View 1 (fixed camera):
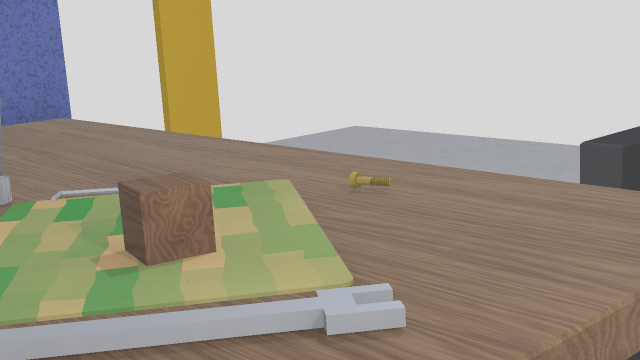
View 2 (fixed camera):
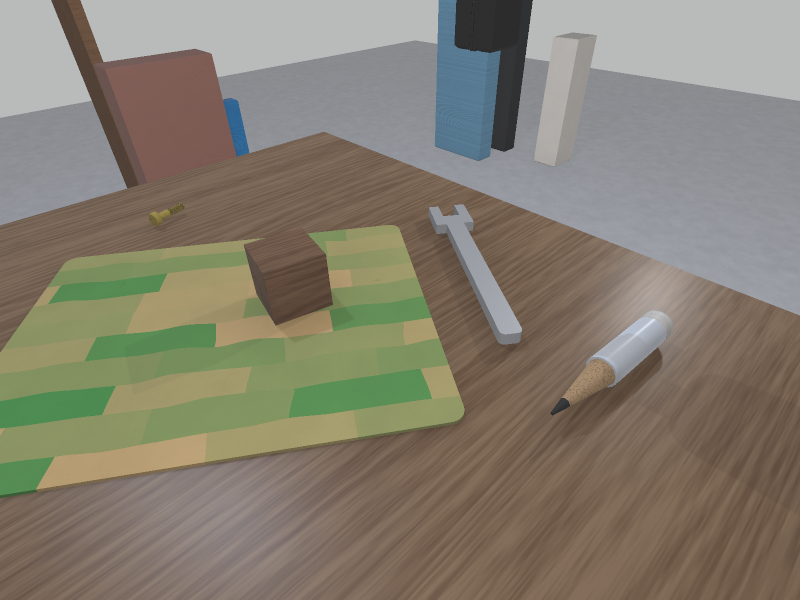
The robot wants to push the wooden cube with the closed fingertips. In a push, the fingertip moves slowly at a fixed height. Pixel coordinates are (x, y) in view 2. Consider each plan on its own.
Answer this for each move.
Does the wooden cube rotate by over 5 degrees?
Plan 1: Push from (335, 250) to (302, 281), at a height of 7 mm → Yes.
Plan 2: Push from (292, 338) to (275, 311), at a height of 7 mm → Yes.
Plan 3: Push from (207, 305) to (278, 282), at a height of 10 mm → Yes.
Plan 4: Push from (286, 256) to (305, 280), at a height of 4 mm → Yes.
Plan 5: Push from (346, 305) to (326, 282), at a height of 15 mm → Yes.
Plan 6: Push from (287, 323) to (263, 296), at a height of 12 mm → Yes.
